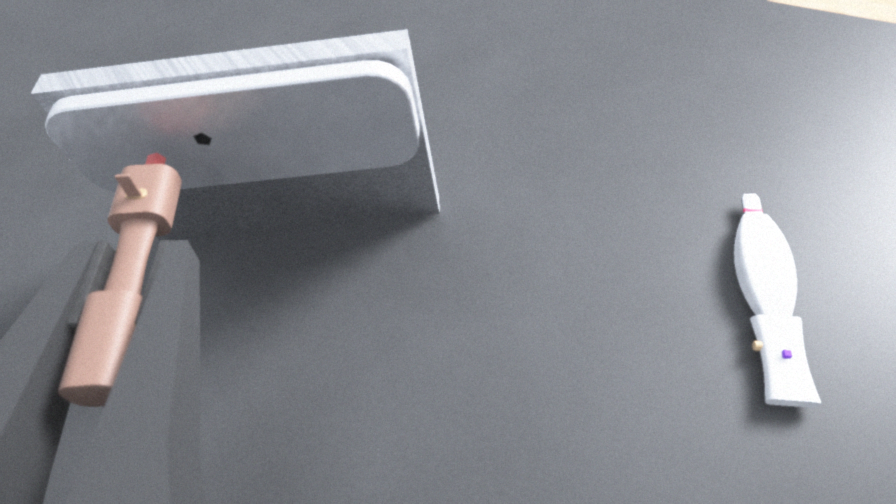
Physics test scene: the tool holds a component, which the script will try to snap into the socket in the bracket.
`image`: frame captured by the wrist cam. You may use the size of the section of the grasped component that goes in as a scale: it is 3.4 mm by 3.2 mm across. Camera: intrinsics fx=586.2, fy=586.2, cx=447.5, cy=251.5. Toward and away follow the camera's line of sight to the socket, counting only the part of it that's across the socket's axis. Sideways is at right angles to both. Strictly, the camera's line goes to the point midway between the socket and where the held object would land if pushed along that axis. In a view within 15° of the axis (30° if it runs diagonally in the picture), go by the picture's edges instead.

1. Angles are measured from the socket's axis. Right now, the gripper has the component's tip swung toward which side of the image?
Left
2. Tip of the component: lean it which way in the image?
Right
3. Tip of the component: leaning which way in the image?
Left
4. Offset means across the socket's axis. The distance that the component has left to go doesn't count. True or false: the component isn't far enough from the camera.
False
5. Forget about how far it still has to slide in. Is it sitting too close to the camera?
No
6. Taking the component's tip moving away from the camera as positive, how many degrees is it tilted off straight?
1.6°
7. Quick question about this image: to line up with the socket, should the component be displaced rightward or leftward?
It should be displaced rightward.
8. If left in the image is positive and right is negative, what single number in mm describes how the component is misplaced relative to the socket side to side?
+7 mm
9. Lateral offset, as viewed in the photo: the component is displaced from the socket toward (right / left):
Left
